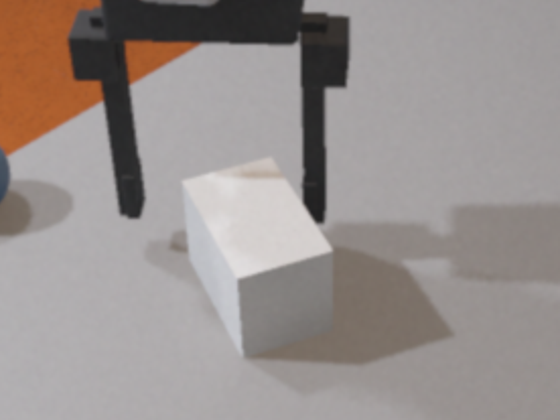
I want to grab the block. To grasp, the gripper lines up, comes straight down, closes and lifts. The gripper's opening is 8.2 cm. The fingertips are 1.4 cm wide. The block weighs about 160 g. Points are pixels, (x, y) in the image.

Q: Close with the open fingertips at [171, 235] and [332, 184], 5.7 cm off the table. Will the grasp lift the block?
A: No.
